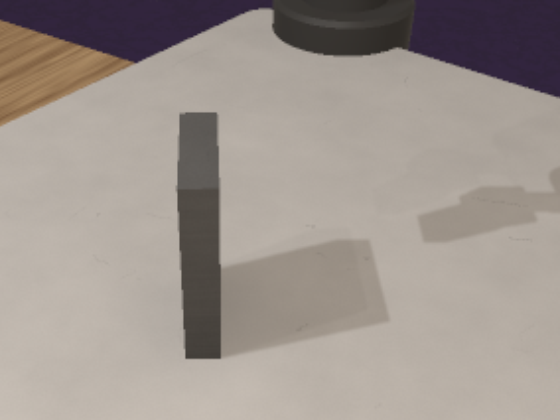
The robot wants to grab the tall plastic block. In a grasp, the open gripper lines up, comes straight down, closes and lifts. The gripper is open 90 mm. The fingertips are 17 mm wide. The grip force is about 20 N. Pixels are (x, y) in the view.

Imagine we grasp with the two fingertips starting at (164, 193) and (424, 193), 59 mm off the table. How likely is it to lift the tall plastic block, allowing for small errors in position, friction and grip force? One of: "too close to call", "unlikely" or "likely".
unlikely
